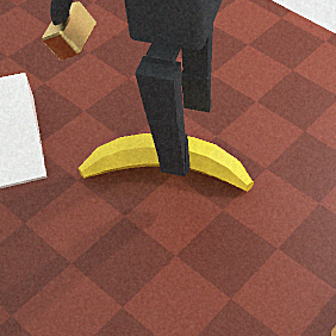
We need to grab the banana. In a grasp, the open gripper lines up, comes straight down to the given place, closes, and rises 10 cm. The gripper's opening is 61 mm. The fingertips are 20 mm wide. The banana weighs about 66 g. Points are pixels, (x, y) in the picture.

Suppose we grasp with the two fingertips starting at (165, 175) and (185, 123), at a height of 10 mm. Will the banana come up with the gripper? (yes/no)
yes
